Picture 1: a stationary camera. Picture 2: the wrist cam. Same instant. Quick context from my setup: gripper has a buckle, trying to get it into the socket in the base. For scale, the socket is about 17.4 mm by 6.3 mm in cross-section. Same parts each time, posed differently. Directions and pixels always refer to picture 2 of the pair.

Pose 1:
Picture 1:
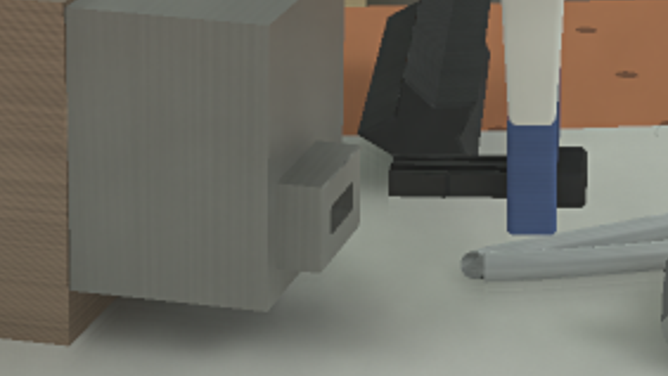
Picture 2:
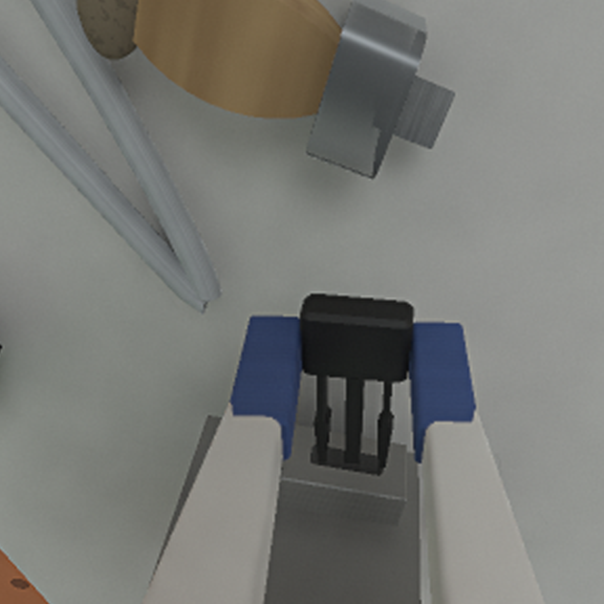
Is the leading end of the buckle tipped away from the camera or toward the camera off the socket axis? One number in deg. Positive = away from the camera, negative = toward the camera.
+3

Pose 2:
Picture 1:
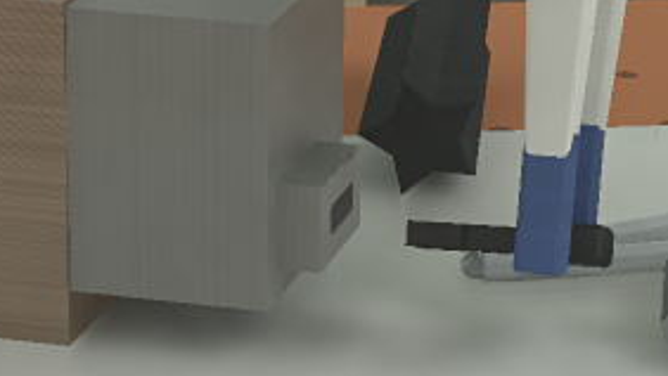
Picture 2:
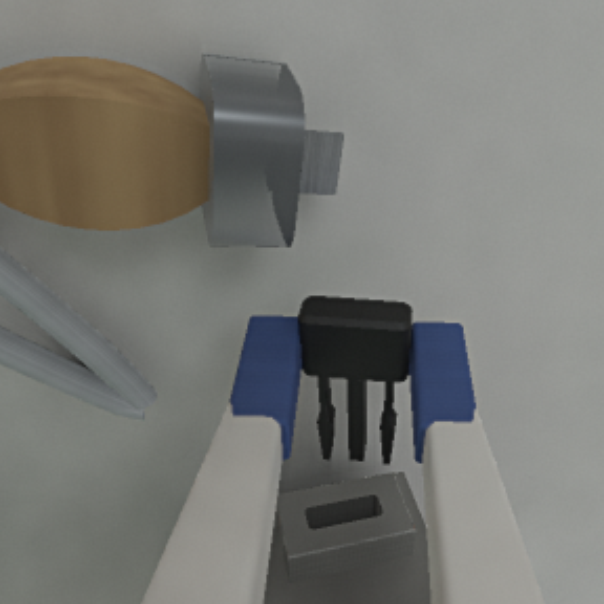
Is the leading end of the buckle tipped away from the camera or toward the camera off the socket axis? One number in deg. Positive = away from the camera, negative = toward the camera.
+2
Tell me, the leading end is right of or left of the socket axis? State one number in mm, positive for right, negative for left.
+2.7

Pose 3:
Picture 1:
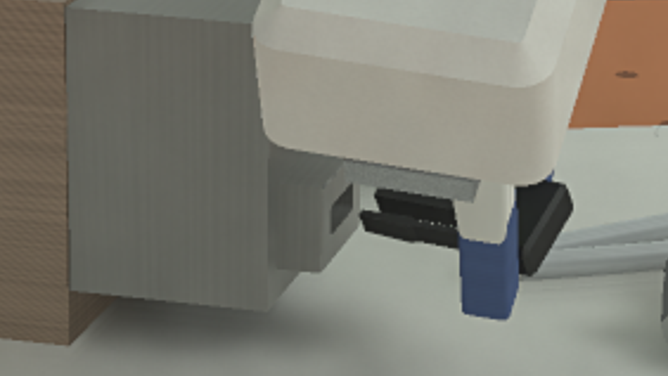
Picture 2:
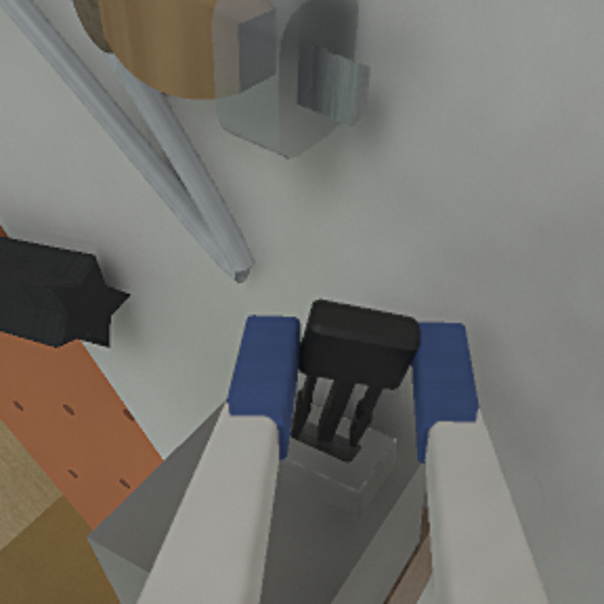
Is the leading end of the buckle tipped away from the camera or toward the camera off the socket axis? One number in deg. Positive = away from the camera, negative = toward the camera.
+11

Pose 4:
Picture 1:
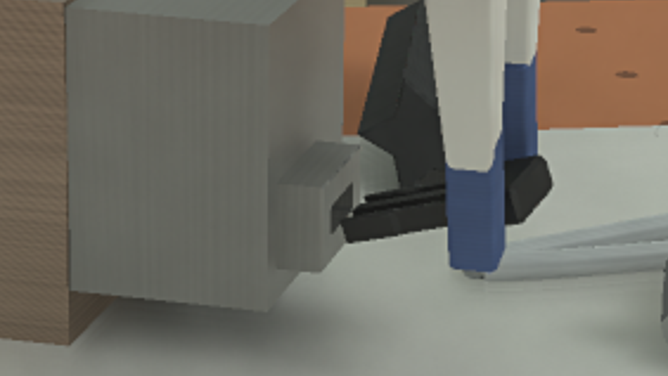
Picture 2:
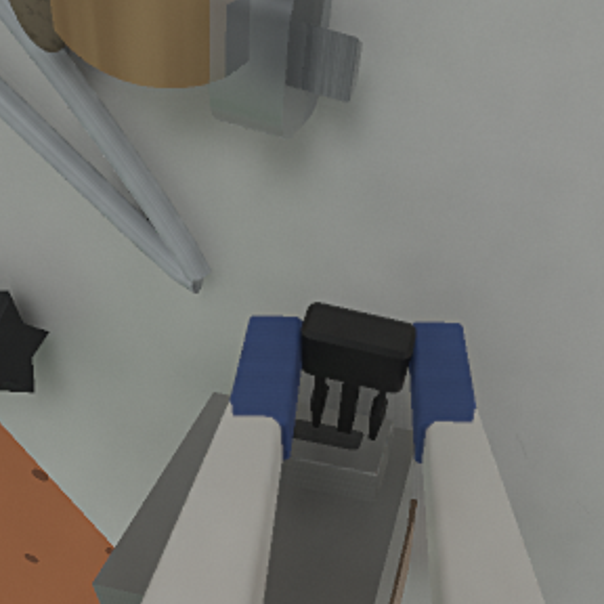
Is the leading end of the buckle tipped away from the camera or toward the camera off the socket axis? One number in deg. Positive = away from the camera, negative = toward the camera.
+19
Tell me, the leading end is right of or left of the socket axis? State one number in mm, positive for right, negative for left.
+4.7
